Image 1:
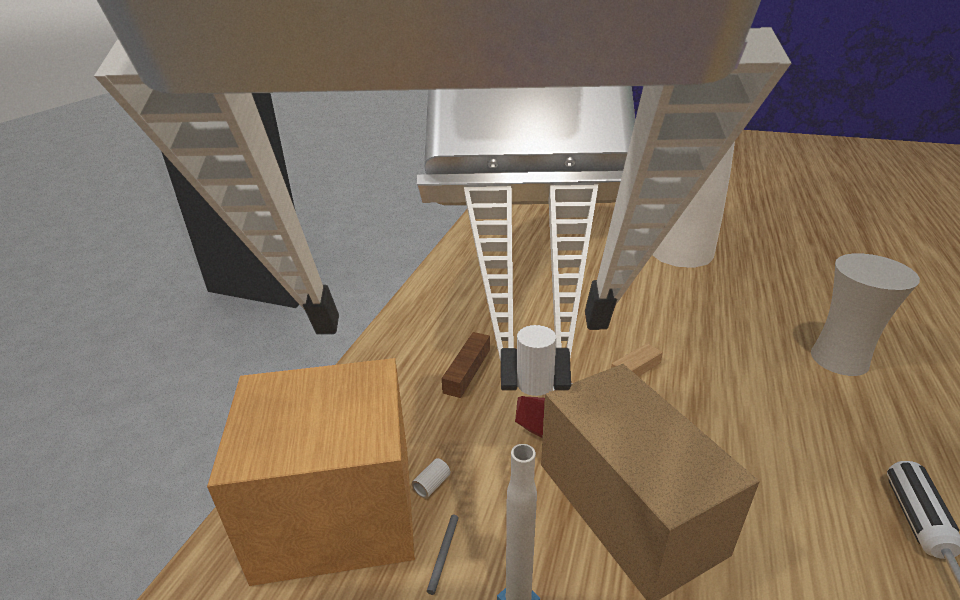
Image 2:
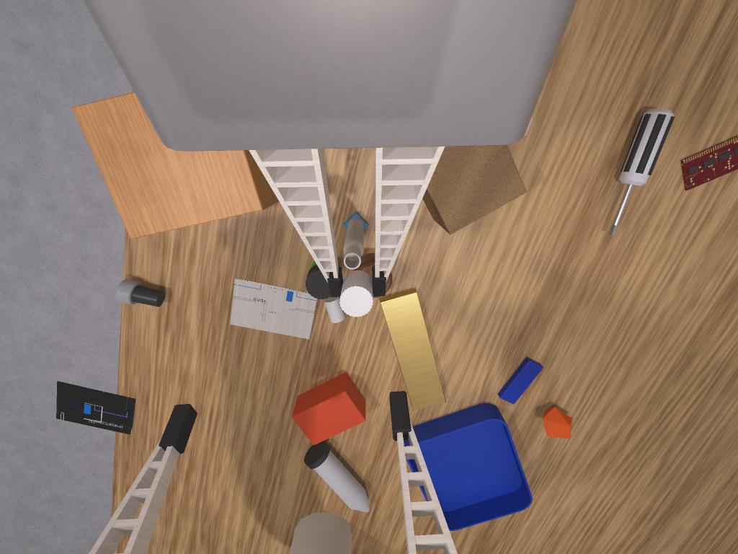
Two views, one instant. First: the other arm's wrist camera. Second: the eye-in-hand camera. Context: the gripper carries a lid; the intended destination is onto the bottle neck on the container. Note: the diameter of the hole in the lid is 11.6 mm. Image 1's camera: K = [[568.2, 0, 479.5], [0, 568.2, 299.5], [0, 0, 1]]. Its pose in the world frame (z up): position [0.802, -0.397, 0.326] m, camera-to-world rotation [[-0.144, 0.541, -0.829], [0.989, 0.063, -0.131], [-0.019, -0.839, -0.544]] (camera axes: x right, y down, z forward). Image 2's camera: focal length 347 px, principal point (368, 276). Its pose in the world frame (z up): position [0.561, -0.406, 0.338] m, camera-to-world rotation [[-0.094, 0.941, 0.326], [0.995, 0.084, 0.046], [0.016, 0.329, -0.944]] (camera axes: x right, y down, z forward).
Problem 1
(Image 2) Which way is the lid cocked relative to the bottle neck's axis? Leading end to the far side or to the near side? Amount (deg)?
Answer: Far side, 1°

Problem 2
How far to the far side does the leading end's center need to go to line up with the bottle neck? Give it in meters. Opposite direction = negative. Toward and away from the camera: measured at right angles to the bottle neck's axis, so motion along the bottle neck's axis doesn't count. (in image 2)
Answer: +0.0004

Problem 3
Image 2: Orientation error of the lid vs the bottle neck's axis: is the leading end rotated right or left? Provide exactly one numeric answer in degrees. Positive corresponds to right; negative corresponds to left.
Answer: +1

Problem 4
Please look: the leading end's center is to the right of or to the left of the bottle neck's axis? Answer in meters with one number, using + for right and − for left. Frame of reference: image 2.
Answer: +0.0040

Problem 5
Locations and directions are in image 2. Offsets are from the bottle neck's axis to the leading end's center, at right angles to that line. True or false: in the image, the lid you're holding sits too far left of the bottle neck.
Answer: False
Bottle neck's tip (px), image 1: (523, 452)
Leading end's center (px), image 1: (535, 383)
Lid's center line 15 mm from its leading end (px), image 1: (536, 354)
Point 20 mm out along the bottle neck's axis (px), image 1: (524, 420)
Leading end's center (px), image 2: (357, 284)
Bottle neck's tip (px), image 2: (352, 261)
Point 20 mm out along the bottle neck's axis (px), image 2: (351, 271)
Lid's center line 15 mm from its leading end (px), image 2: (356, 294)
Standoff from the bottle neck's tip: 0.0412 m
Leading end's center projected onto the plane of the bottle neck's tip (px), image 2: (358, 261)
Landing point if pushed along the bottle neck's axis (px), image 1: (532, 452)

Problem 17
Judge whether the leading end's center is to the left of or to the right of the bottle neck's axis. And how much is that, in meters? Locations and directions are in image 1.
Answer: Right, 0.0040 m

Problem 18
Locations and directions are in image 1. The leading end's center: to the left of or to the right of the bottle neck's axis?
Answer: Right

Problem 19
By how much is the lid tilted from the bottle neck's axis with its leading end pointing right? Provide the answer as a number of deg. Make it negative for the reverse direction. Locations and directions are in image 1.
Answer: +1
